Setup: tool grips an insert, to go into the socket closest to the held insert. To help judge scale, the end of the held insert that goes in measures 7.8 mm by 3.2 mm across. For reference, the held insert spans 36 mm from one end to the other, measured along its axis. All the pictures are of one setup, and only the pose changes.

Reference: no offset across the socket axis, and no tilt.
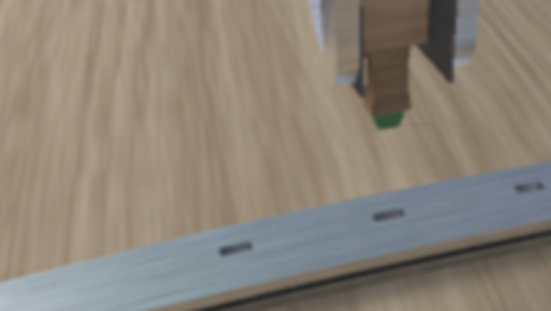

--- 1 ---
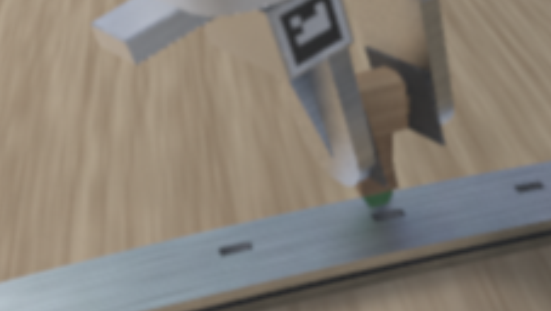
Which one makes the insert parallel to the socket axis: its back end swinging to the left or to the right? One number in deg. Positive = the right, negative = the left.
4
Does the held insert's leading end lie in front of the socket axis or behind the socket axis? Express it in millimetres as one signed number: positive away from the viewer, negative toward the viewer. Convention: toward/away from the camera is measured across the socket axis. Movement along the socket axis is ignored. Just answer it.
3.8
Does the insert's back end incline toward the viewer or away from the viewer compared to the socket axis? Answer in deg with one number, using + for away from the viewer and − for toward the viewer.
-1
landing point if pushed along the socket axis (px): (378, 206)

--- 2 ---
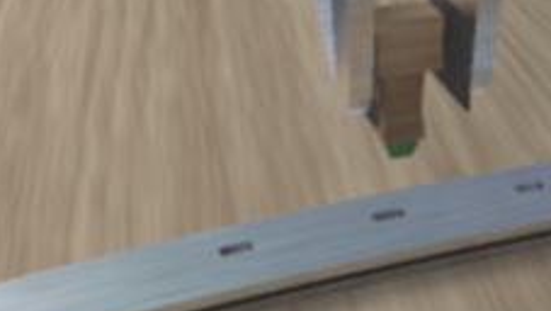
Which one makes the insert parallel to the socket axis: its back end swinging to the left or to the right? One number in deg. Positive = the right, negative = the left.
0
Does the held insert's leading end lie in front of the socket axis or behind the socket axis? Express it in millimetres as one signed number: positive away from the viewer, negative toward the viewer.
-8.3
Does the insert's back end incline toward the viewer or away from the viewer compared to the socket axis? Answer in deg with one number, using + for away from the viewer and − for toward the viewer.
2
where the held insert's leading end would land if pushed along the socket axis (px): (400, 234)

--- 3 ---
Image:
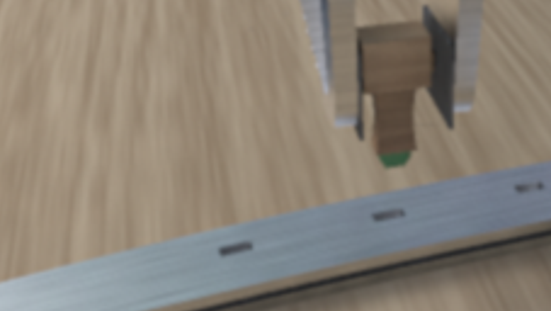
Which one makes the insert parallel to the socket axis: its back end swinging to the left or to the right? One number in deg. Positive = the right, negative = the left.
1
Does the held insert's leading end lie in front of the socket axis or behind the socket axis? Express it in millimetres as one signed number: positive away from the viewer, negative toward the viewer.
0.6
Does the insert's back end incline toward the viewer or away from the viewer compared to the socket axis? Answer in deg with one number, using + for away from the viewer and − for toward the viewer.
0
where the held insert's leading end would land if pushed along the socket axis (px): (394, 213)
